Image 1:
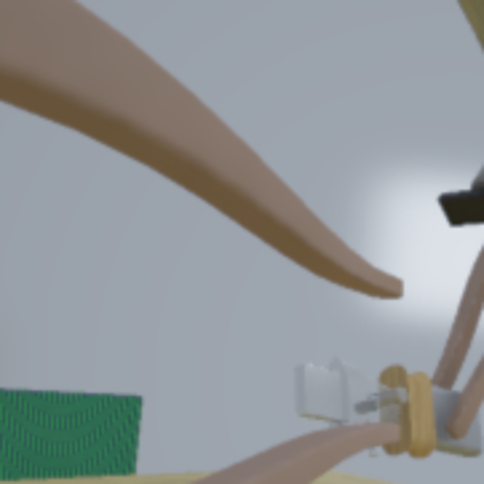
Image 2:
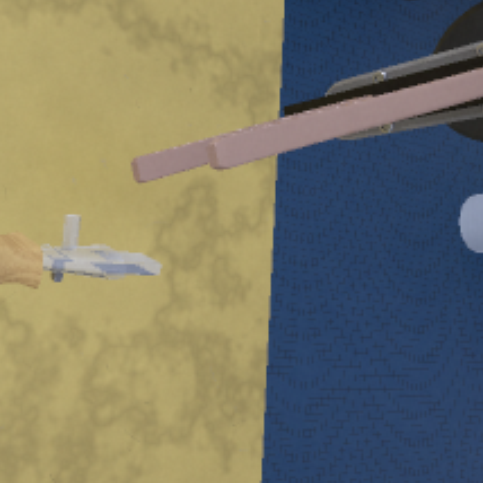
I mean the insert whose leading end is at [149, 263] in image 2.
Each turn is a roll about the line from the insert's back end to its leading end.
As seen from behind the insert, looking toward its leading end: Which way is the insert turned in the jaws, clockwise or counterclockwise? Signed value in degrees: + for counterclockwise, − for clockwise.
-15
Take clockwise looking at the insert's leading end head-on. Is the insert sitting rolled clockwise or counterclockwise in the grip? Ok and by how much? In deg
Counterclockwise, 15°
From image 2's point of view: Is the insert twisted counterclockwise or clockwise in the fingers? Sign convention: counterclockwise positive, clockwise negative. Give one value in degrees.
-15
